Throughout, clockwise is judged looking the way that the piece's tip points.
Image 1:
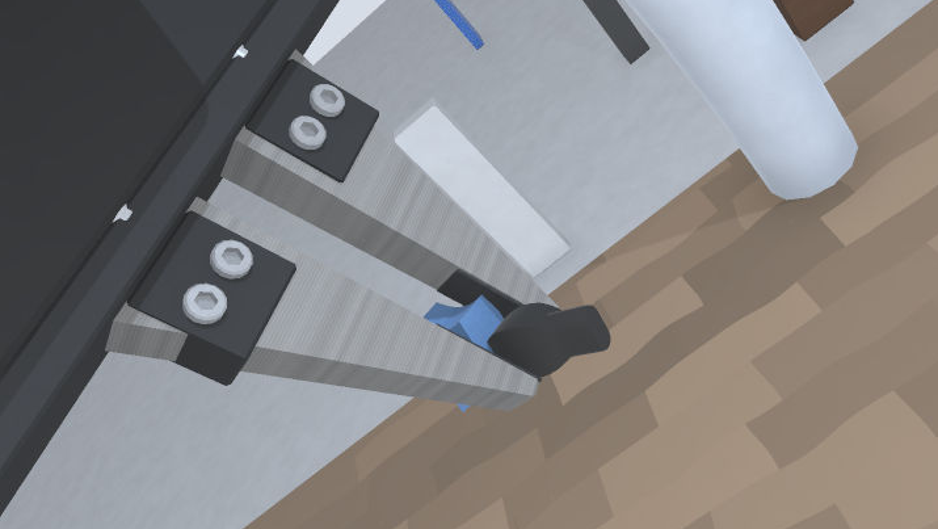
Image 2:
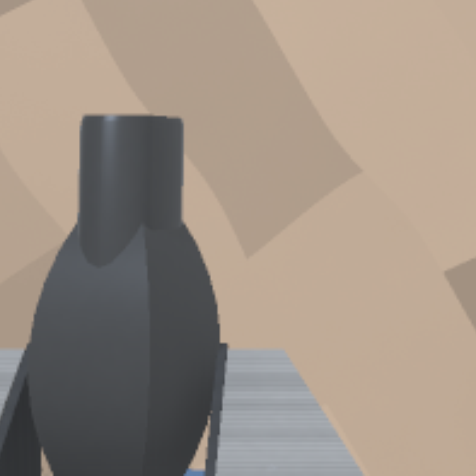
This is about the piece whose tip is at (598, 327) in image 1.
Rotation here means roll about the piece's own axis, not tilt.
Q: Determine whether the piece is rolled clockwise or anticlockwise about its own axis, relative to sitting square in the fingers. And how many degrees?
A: anticlockwise, 18°
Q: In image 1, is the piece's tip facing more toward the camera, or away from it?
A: toward
